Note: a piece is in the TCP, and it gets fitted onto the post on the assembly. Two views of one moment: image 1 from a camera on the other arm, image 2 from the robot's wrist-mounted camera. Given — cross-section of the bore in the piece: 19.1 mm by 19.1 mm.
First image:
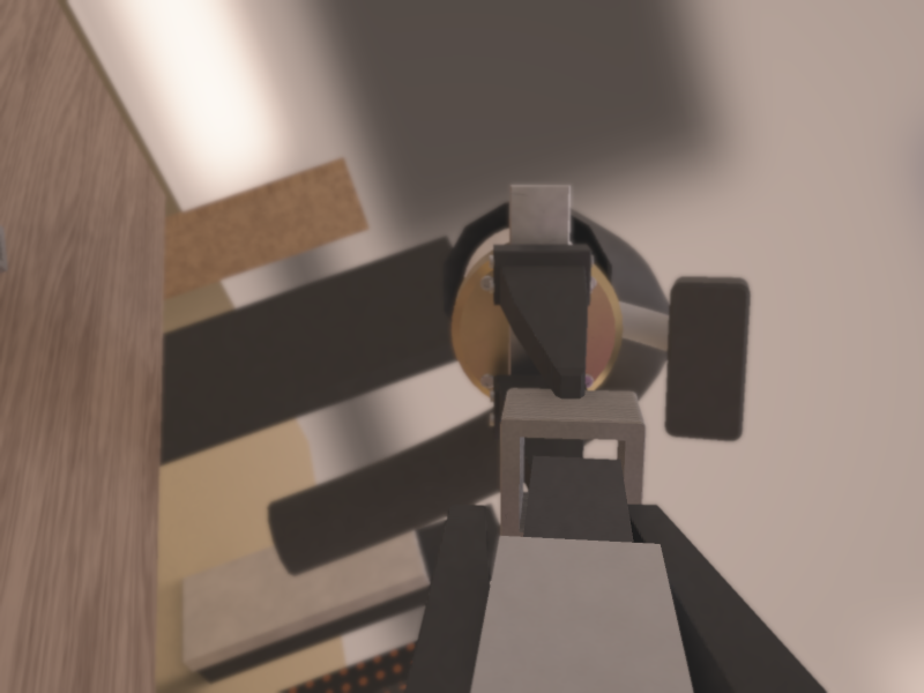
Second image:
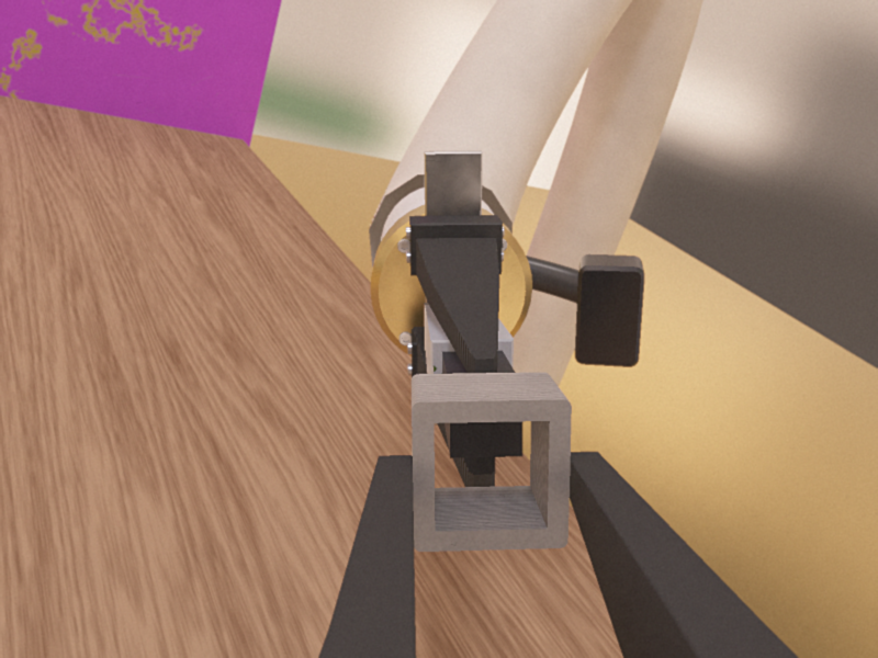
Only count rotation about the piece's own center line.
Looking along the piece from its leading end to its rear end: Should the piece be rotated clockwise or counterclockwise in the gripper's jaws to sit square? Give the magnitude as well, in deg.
0 degrees
